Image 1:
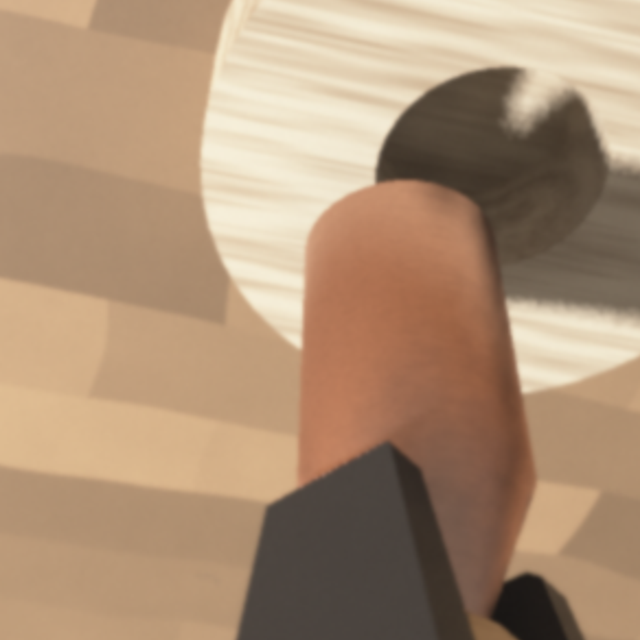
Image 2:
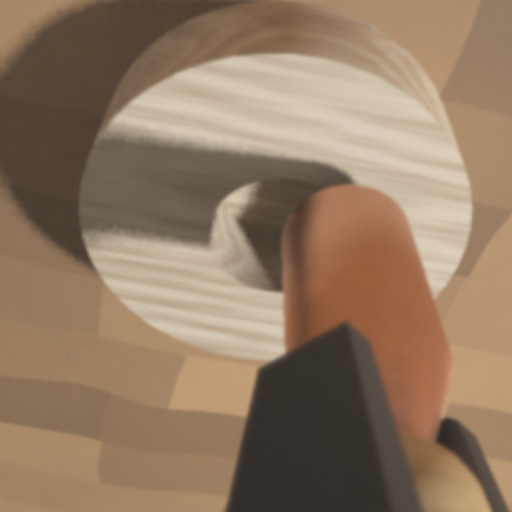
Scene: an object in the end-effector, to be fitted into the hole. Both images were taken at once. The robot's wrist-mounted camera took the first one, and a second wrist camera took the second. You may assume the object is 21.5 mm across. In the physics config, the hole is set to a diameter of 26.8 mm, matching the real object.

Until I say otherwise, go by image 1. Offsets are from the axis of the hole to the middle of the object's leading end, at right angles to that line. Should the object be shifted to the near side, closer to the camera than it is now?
Yes
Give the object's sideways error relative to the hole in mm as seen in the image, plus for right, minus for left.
-12 mm
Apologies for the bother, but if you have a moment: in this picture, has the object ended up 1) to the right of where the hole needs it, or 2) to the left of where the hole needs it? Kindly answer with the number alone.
2
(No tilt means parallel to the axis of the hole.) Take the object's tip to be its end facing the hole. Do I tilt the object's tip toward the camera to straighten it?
No.
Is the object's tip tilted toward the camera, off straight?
Yes.
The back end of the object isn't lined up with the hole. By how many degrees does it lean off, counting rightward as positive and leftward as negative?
-3°
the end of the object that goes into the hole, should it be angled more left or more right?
left
